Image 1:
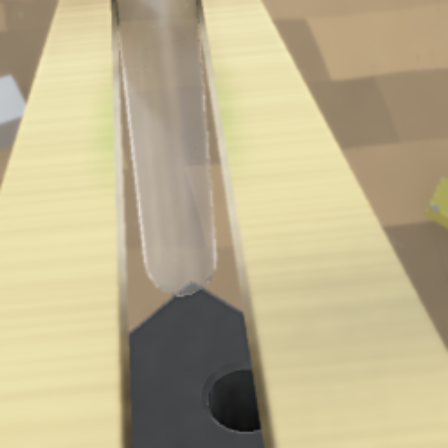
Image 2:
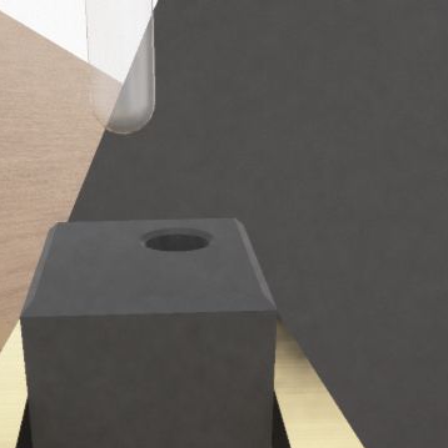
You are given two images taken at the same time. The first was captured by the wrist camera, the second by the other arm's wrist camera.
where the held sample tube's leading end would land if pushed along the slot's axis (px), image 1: (191, 377)
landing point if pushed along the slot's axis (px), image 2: (128, 245)
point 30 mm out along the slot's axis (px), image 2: (174, 27)
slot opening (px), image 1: (245, 395)
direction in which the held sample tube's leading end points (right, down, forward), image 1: [0.08, 0.88, 0.47]
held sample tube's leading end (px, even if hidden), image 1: (182, 284)
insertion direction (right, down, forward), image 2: [0.01, 0.91, 0.42]
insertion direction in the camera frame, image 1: [0.08, 0.88, 0.47]
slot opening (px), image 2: (177, 239)

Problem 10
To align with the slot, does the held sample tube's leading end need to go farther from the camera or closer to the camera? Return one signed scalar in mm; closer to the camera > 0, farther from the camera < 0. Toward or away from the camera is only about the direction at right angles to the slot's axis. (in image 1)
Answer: 3.5

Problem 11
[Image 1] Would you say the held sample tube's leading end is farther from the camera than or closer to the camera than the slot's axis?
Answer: farther
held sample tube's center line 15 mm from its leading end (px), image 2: (119, 17)
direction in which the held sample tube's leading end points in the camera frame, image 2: [0.01, 0.91, 0.42]
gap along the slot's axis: 16.5 mm
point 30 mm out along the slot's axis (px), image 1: (234, 216)
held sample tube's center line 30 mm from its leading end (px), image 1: (164, 86)
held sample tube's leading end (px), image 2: (124, 132)
